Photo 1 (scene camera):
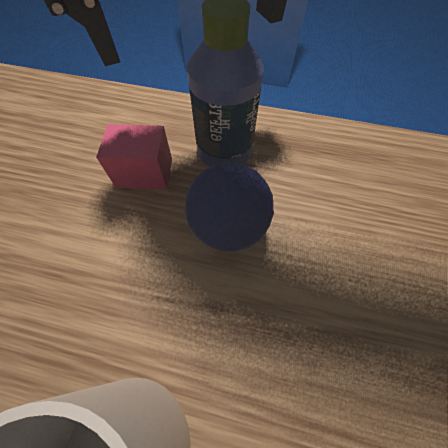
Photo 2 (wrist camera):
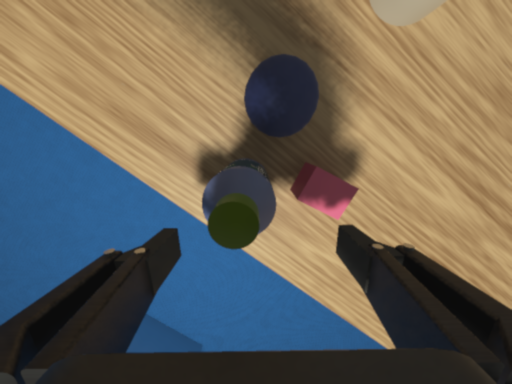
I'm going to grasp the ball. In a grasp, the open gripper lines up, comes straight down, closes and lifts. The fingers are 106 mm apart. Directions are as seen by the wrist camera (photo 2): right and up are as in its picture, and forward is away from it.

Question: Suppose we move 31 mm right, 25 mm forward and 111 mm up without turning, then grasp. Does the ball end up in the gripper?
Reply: Yes.
